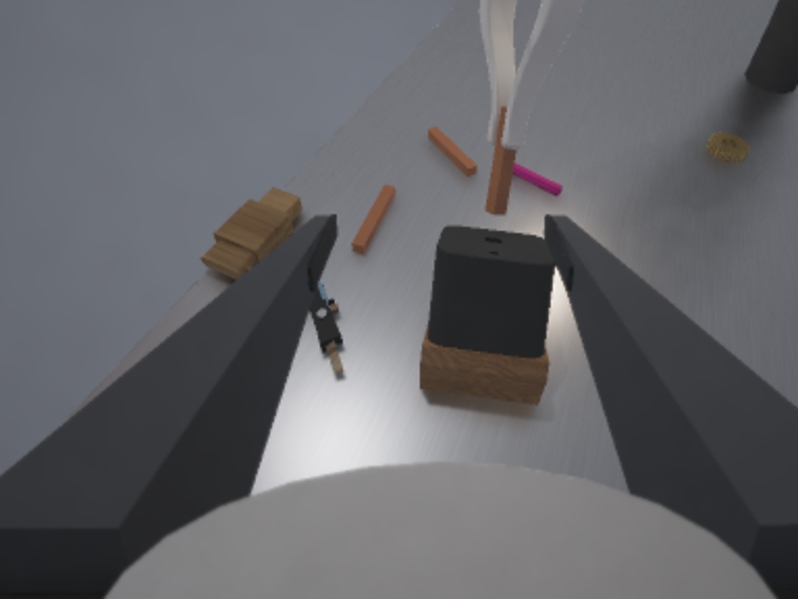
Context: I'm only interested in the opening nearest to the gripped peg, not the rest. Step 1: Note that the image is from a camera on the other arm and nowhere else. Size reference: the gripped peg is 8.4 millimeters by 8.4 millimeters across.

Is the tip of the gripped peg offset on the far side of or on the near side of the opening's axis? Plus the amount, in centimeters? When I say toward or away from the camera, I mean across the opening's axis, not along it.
Unclear from this view: probably between 1.1 cm to the near side and 0.8 cm to the far side. A closer look or another angle would help.
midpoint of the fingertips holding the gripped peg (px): (504, 147)
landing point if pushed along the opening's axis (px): (492, 237)
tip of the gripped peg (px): (495, 213)
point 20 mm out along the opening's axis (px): (497, 204)
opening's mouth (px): (493, 240)
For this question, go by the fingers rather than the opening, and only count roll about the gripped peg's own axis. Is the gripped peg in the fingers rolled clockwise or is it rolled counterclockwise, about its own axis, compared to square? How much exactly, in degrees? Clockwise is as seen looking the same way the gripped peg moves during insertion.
Can't tell exactly from this view: probably between 48° clockwise and 15° counterclockwise. A closer look or another angle would help.
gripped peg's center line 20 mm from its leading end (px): (501, 177)
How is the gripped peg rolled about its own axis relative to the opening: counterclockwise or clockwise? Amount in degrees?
Can't tell exactly from this view: somewhere between 2° counterclockwise and 65° counterclockwise. I'd look again from closer, or from another side.
